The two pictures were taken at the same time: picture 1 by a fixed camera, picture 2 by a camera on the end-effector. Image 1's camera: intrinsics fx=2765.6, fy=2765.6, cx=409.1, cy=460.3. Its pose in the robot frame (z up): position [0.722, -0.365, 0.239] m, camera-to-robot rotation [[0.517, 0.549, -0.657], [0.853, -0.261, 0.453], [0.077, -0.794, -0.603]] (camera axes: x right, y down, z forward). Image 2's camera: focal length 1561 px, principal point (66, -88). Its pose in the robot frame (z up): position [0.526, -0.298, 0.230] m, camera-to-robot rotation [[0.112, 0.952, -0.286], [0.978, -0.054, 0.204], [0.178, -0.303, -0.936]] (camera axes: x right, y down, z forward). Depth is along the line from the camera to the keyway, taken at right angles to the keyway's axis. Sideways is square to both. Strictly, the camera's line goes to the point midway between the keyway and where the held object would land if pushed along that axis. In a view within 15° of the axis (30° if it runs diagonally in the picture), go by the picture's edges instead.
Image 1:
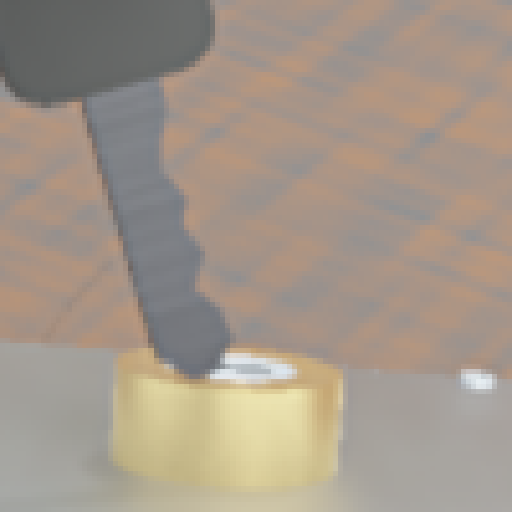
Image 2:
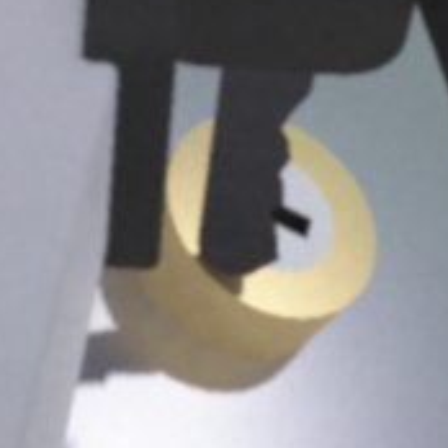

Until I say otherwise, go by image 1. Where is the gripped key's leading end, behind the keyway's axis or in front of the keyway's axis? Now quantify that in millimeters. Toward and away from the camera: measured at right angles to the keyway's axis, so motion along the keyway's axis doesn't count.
9 mm in front
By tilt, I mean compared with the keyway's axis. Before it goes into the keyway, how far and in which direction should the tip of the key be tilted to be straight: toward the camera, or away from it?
2.1° away from the camera
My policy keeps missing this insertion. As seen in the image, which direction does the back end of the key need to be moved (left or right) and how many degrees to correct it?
Right, 19.6 degrees
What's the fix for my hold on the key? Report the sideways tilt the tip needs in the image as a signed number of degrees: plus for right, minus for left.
-19.6°
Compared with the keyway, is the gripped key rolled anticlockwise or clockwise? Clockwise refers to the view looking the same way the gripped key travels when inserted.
anticlockwise
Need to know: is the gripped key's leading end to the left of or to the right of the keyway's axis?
left
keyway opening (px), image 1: (229, 367)
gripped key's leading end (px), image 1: (202, 375)
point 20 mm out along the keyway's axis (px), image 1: (242, 182)
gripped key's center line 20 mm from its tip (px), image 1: (149, 190)
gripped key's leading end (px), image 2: (235, 266)
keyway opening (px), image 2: (273, 210)
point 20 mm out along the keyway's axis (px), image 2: (361, 111)
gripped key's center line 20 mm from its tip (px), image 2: (257, 137)
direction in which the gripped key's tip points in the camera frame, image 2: [-0.03, 0.76, 0.65]
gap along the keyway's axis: 1 mm
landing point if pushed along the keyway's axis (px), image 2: (232, 269)
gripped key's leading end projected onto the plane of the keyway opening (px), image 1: (202, 381)
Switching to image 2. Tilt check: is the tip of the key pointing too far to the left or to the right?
right
